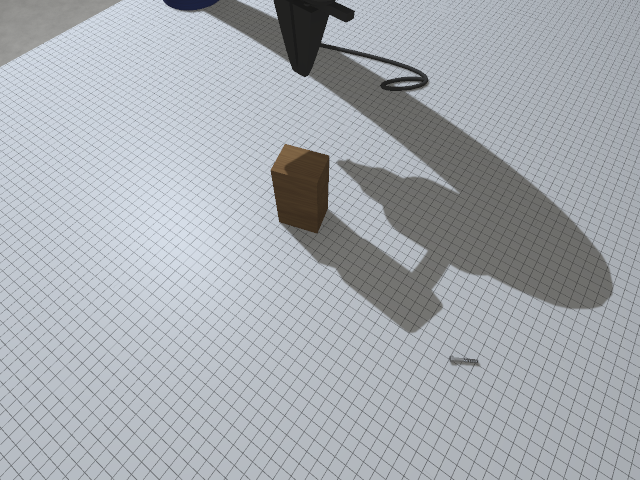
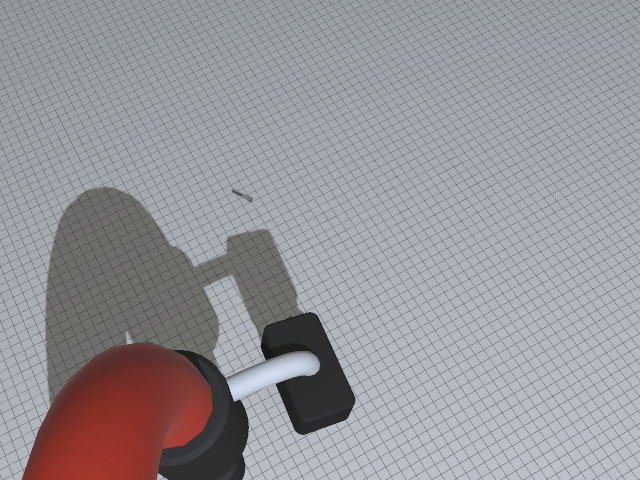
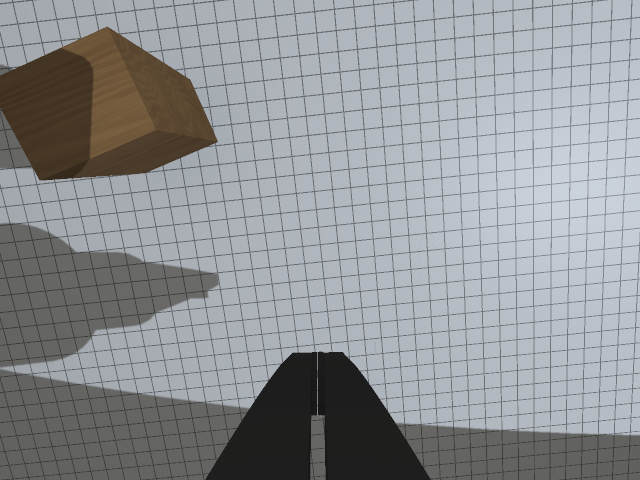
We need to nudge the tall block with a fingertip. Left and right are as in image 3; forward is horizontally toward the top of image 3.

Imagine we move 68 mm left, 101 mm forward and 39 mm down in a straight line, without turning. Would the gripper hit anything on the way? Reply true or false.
true
